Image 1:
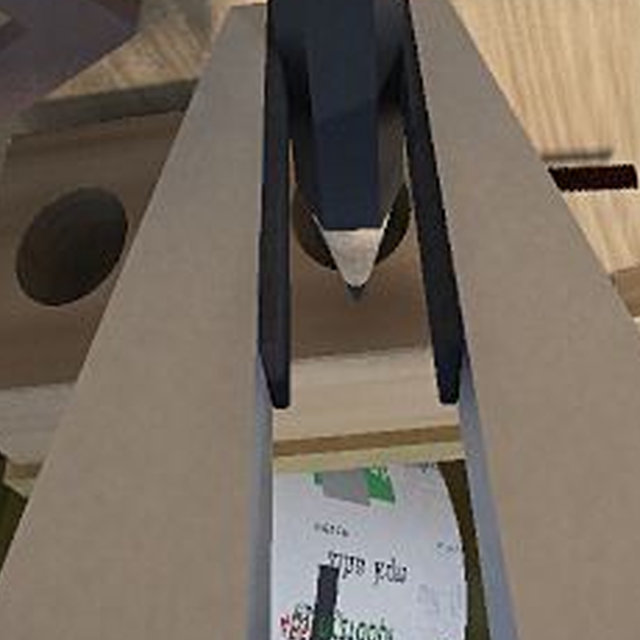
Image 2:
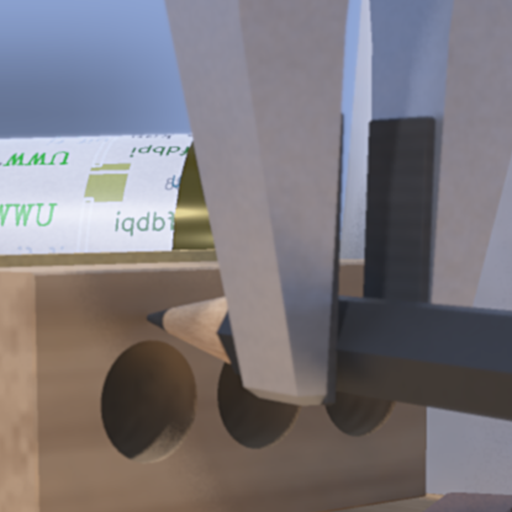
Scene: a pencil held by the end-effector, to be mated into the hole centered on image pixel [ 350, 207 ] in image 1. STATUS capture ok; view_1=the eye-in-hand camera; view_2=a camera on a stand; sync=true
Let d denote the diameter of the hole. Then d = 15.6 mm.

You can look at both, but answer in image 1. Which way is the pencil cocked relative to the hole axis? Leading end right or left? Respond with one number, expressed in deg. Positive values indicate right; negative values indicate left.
-8
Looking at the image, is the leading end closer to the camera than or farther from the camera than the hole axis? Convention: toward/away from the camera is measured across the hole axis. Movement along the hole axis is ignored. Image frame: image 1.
Closer
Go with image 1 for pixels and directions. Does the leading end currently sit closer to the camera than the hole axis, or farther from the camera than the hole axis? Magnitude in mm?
Closer, 10.2 mm
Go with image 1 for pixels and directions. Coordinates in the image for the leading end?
(357, 295)
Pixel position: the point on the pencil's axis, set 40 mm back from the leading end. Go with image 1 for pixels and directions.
(342, 81)
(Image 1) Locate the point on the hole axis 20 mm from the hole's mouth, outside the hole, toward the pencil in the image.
(319, 118)
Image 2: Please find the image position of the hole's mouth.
(150, 401)
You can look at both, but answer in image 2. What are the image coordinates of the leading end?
(150, 317)
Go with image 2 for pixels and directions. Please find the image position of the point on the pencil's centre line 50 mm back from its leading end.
(407, 351)
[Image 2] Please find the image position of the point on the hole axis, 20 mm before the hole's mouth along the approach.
(257, 414)
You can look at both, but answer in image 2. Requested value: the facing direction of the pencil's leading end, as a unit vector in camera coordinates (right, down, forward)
[-0.49, -0.12, 0.86]
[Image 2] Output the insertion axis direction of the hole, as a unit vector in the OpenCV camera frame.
[-0.60, -0.09, 0.79]
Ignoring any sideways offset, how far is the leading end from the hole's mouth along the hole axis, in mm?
0.2 mm
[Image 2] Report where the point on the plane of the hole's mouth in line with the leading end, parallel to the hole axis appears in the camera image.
(149, 317)
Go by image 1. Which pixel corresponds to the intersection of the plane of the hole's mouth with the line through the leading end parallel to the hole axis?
(357, 296)
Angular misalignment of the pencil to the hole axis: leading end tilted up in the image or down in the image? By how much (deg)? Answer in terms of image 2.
Up, 2 degrees
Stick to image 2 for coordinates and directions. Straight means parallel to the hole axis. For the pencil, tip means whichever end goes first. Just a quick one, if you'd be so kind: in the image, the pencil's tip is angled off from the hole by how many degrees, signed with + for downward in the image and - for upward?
-2°
